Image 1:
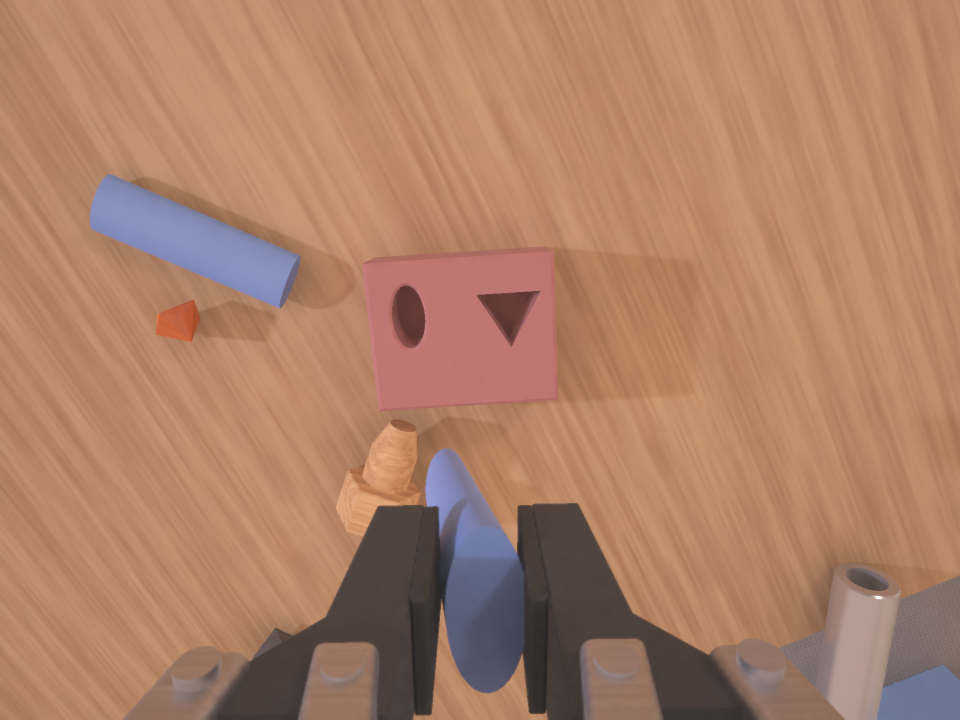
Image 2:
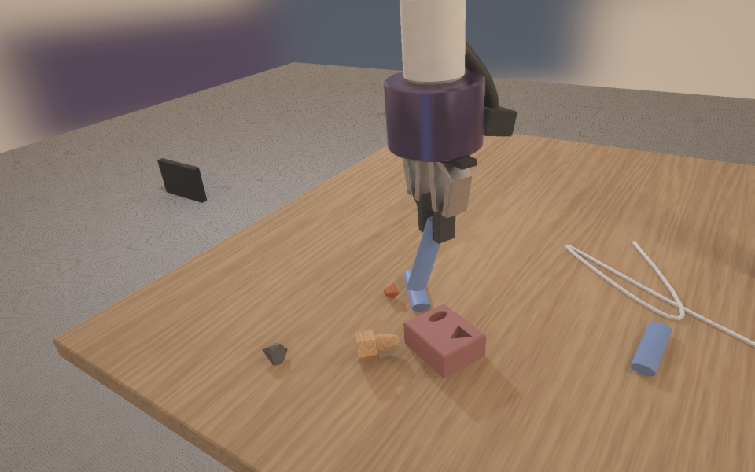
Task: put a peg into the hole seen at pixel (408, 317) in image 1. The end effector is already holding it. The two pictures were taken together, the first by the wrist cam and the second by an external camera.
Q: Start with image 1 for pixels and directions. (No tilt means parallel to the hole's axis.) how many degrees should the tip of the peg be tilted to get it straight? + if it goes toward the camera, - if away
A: +17°

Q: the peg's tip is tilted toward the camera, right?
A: no

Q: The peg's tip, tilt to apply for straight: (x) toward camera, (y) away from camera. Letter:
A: x

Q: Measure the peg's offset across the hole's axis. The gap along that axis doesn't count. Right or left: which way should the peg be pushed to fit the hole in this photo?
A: It should be pushed to the left.

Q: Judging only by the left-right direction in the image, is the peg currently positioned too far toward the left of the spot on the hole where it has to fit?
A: No

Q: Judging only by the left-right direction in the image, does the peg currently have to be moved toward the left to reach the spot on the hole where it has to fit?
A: Yes

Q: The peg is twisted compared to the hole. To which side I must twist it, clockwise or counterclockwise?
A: Counterclockwise

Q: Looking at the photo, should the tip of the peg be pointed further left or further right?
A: It should be pointed further right.

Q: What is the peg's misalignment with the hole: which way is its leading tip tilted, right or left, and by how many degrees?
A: Left, 3 degrees

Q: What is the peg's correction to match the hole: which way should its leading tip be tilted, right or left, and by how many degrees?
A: Right, 3 degrees

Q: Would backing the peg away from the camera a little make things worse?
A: Yes

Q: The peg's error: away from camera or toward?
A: Away from the camera.

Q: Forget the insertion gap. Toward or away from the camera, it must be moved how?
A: Toward the camera
